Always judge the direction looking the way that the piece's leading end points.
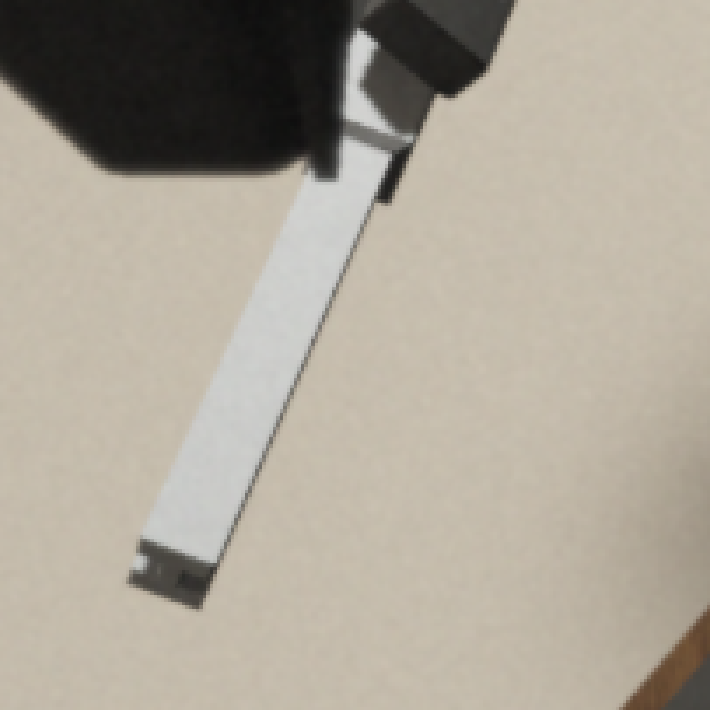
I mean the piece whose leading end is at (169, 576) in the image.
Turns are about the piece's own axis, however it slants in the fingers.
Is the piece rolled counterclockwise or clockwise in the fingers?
clockwise
